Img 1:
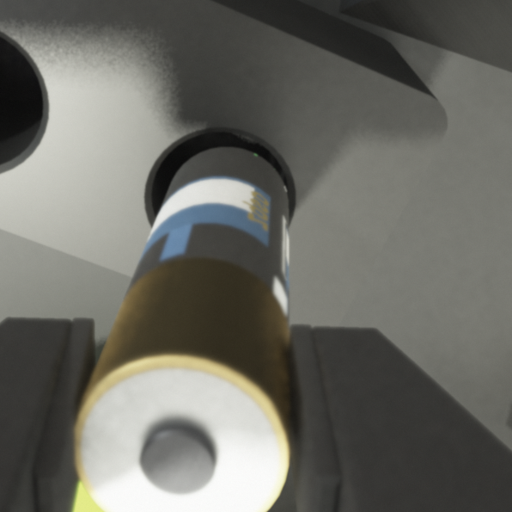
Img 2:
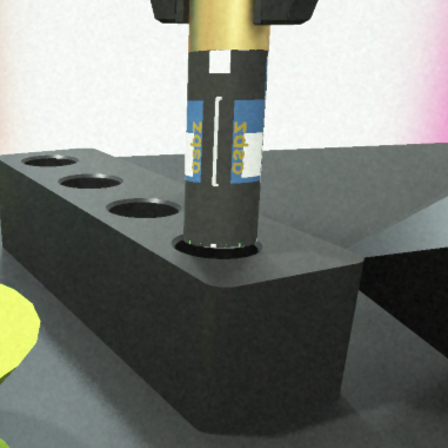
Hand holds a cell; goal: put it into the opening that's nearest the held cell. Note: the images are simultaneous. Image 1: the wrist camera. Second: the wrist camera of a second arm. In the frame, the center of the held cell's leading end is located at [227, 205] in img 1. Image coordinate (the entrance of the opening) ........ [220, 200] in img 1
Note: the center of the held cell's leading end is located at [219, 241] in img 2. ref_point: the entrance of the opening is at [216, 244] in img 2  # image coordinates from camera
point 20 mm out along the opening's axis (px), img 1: [222, 258]
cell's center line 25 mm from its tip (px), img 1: [215, 269]
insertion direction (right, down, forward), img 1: [-0.01, -0.44, 0.90]
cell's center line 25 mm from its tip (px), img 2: [224, 137]
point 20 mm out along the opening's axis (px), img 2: [222, 163]
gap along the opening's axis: 1.1 mm
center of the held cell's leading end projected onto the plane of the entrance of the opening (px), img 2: [219, 245]
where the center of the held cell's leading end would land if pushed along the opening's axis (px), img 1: [227, 202]

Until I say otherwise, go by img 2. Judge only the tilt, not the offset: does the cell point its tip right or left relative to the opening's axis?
right

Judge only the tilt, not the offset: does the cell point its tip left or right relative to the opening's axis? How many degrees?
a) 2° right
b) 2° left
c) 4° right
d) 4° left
a

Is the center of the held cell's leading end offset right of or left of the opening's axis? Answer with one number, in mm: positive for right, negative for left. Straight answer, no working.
+0.8

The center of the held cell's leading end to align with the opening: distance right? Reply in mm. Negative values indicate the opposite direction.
-0.8

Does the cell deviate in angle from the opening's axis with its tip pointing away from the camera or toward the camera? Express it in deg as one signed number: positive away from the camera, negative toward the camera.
-6

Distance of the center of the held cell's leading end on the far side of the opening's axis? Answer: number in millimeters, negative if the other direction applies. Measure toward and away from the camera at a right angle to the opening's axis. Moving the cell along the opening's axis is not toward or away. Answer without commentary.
-0.9
